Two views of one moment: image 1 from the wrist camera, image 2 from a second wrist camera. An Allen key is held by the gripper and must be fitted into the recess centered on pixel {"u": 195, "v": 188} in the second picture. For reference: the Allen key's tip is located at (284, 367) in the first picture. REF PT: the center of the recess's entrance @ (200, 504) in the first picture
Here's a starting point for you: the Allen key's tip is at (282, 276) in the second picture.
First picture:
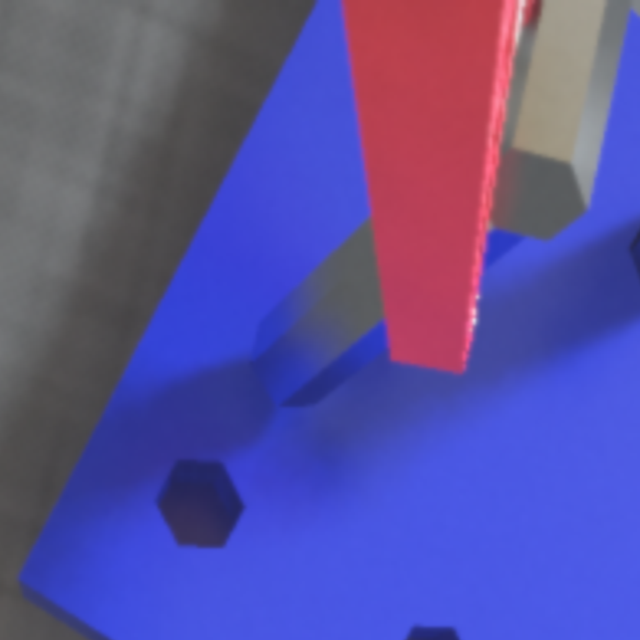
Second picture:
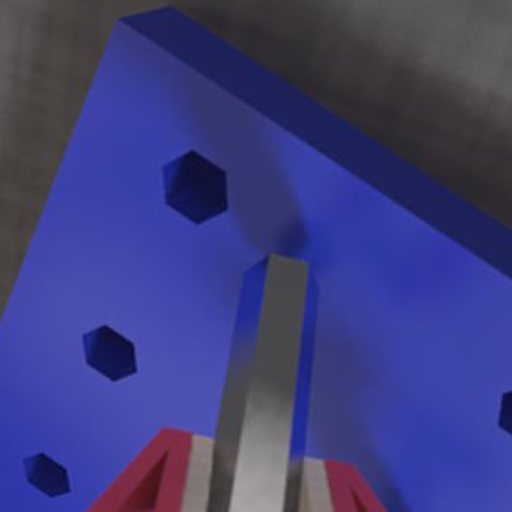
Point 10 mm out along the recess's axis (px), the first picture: (208, 483)
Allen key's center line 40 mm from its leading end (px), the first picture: (547, 137)
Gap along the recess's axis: 4 mm
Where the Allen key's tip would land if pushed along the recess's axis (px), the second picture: (293, 262)
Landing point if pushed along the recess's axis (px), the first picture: (278, 379)
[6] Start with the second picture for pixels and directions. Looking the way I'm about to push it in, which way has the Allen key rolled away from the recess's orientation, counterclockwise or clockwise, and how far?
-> Counterclockwise, 13°.
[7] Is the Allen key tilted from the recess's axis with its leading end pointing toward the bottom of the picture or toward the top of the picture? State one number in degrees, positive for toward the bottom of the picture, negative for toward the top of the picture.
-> -22
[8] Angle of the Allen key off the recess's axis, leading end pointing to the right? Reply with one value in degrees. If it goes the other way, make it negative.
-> -11
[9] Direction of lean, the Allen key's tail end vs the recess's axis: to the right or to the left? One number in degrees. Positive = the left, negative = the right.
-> -11
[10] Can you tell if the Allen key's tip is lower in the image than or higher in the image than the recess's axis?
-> Lower
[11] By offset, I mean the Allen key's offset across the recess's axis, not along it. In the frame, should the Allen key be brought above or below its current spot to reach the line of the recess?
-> Above
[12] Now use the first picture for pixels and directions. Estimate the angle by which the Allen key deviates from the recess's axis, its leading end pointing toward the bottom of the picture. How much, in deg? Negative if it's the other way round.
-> 10
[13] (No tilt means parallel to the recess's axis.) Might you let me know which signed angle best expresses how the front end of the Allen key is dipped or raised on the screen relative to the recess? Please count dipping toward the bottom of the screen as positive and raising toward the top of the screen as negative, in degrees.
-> +10°
